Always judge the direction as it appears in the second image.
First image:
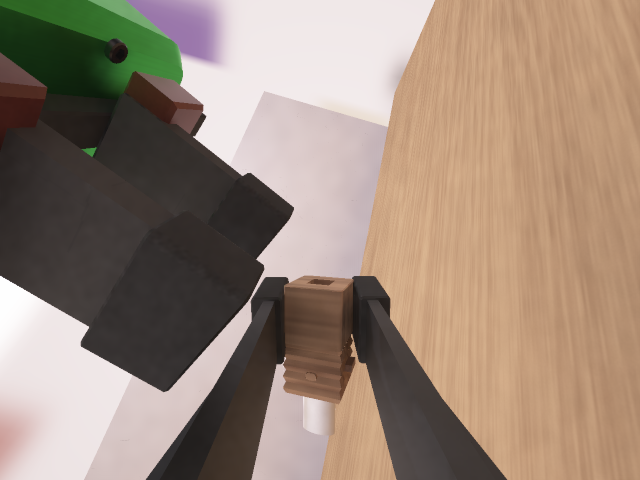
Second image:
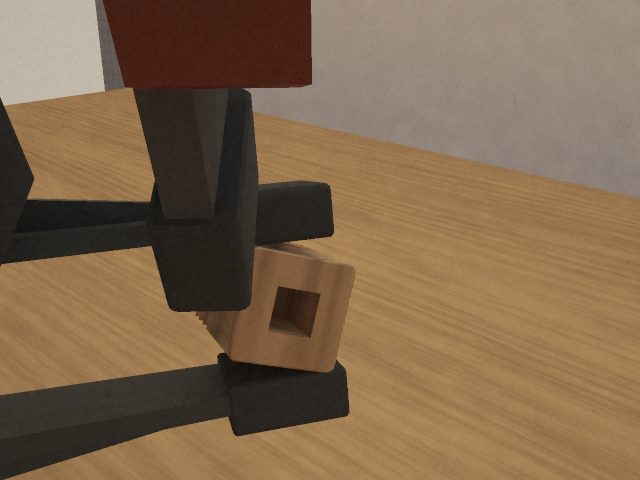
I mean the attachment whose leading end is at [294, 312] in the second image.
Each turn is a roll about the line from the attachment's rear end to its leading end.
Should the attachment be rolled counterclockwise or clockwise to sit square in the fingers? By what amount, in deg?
19° counterclockwise
